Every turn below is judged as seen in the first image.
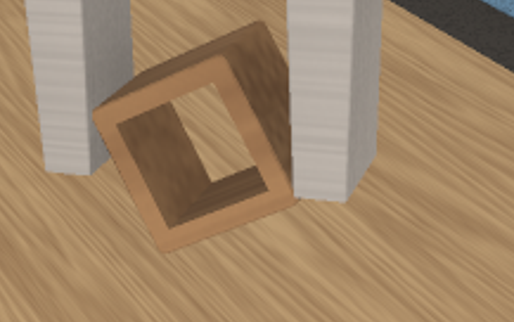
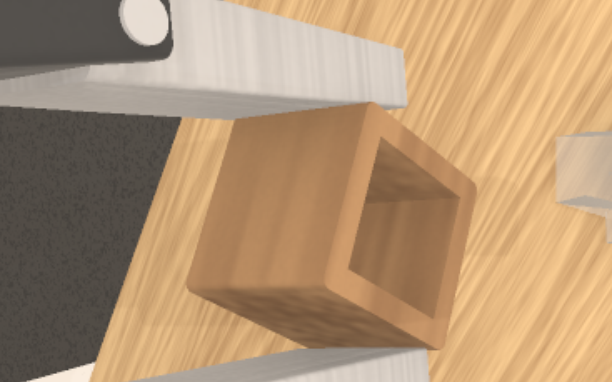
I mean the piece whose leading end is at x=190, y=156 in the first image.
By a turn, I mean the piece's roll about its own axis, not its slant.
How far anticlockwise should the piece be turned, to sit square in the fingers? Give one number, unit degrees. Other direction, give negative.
-26.3
